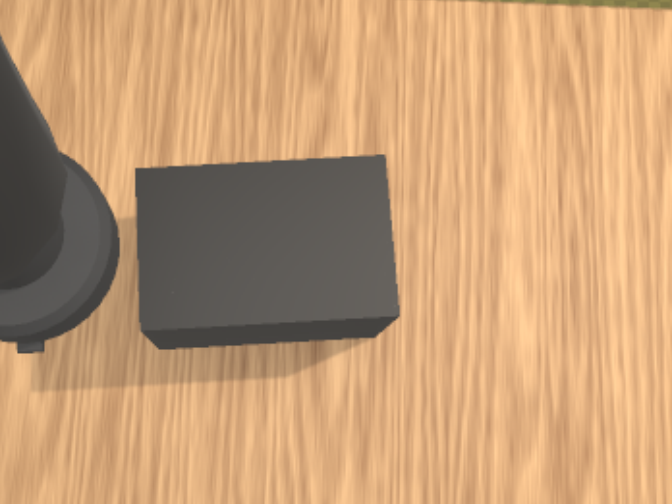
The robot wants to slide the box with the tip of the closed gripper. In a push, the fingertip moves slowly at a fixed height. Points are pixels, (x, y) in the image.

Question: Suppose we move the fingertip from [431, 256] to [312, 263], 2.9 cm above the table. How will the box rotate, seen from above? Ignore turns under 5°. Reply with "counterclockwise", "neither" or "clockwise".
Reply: neither
